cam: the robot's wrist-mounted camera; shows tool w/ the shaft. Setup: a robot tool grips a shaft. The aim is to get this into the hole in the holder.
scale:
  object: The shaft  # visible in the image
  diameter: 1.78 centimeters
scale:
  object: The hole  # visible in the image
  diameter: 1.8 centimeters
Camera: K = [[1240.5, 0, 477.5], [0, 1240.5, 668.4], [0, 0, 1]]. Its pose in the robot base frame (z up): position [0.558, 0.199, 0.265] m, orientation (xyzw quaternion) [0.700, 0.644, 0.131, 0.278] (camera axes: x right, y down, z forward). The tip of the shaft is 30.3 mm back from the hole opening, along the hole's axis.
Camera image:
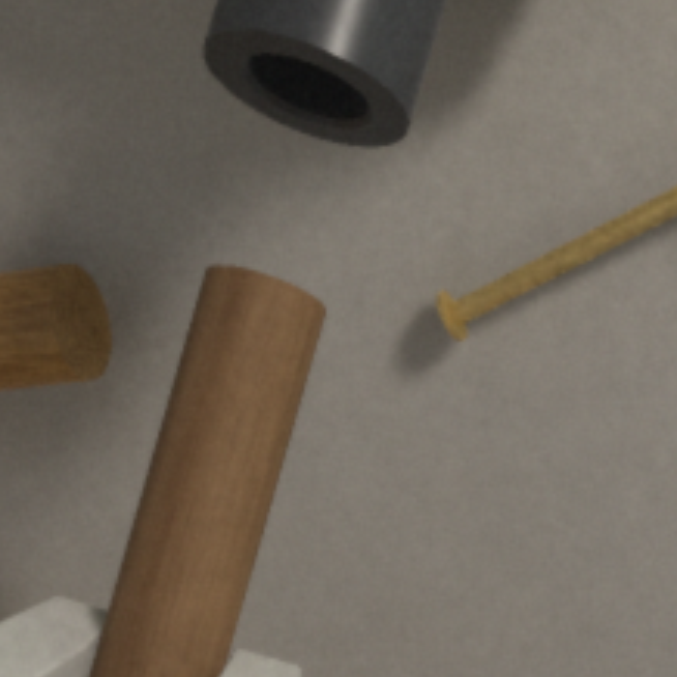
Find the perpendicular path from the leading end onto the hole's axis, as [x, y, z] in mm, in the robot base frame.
[0.5, -3.8, -2.4]

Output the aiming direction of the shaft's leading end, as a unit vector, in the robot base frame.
[-0.75, 0.28, -0.59]

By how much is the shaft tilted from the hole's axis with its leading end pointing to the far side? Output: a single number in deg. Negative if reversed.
0

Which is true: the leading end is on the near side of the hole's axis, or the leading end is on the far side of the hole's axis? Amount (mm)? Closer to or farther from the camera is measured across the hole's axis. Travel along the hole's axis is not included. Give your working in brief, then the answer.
Leading end at [266, 291], hole at [307, 92]
Gap along the axis ≈ 30.3 mm
Pushed straight in, it lands at [326, 89]
Its miss has a component of 10.5 px to the near side
Scale that way ≈ 2.81 px/mm
Offset = 10.5 / 2.81 = 3.7 mm
So: Near side, 3.7 mm
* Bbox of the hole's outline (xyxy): [247, 57, 366, 124]
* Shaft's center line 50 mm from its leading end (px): [170, 627]
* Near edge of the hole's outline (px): [314, 67]
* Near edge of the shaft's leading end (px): [271, 276]
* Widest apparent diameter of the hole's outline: 128 px
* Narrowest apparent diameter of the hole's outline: 49 px
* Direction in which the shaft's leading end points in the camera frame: [0.27, -0.96, 0.01]
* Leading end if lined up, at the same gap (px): [248, 291]
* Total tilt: 1°
